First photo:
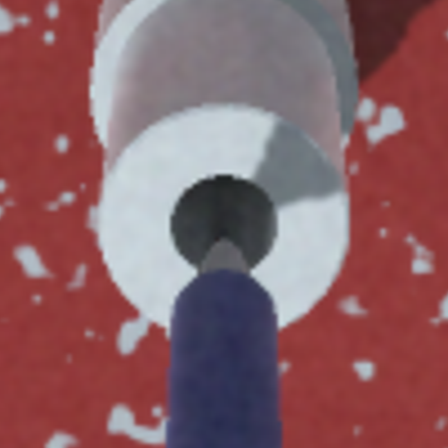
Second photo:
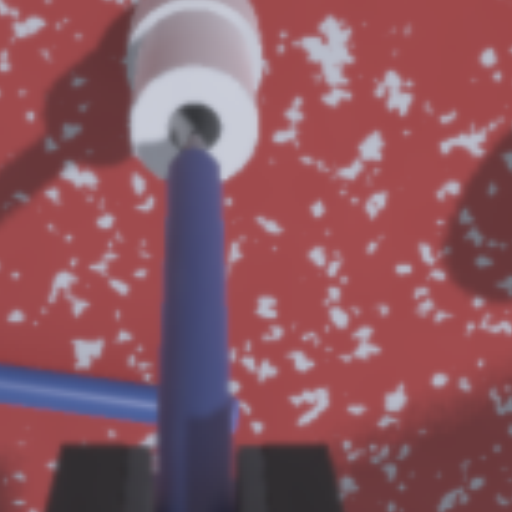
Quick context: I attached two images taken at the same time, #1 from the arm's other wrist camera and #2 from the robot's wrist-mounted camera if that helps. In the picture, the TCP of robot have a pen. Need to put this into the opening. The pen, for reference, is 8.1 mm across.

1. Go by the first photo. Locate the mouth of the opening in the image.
[224, 226]

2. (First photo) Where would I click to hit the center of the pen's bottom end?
[224, 234]

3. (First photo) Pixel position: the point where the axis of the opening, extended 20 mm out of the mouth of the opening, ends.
[224, 315]

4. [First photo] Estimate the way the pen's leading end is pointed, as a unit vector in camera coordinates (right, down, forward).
[0.00, -0.36, 0.93]

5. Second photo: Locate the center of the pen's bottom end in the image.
[194, 132]

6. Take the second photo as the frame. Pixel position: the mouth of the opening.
[194, 128]

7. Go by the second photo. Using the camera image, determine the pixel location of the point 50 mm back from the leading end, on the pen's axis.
[194, 257]

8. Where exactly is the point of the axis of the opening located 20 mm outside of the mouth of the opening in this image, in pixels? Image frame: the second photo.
[194, 172]

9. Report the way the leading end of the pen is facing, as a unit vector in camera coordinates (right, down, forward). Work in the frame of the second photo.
[0.00, -0.36, 0.93]

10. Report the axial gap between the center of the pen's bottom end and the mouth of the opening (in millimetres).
1.9 mm

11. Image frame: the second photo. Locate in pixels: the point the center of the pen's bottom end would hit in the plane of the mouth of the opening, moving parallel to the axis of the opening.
[194, 128]

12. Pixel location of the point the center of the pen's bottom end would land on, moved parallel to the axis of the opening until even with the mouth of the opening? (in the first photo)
[224, 225]
